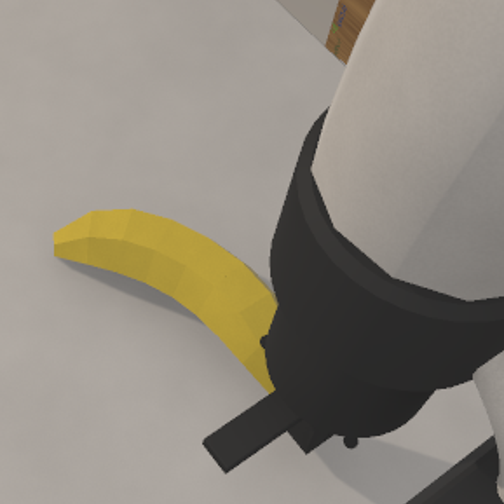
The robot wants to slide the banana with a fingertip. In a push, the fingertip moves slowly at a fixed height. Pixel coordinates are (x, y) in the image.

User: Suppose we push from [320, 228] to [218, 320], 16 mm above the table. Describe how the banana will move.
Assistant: It slides, and turns clockwise by about 30° (seen from above).
